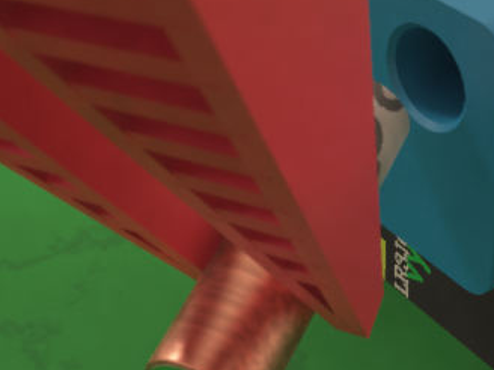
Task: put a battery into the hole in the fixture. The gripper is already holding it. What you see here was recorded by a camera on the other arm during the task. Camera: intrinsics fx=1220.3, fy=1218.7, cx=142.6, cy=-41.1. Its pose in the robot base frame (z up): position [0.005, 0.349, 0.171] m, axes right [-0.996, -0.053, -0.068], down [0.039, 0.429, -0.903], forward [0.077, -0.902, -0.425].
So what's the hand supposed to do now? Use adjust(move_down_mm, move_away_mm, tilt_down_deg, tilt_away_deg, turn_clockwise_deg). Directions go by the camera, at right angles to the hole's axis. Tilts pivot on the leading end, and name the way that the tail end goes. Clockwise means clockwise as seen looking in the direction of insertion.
adjust(-0.8, -0.1, -29, 13, 0)

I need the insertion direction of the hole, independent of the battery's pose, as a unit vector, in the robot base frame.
[-0.84, -0.55, 0.00]

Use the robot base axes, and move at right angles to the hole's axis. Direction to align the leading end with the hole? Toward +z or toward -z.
+z

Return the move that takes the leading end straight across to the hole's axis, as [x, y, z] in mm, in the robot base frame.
[0.2, -0.3, 0.7]
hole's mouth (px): (424, 77)
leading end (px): (362, 108)
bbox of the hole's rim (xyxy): [390, 29, 460, 126]
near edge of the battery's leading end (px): (393, 90)
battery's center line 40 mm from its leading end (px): (235, 333)
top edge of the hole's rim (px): (403, 30)
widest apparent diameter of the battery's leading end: 103 px
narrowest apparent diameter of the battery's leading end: 63 px
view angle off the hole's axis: 54°
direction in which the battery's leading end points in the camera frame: [0.50, -0.60, 0.62]
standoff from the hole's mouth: 0.0118 m
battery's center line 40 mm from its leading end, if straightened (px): (115, 209)
